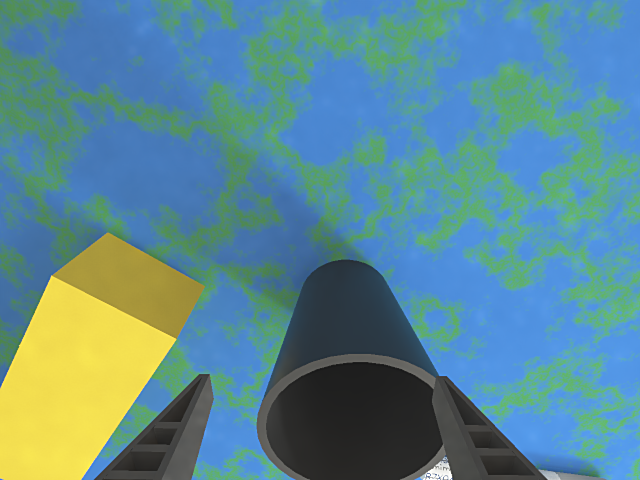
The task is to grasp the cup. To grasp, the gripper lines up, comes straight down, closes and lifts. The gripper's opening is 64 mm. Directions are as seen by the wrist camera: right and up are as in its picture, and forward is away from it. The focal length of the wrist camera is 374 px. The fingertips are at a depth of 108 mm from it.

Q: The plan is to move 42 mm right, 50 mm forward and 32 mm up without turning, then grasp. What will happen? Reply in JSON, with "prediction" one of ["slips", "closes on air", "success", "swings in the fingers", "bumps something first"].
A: {"prediction": "bumps something first"}

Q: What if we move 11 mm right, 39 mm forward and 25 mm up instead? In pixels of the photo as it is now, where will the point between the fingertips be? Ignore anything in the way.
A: (350, 284)

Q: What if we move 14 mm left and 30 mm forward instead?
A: (284, 355)
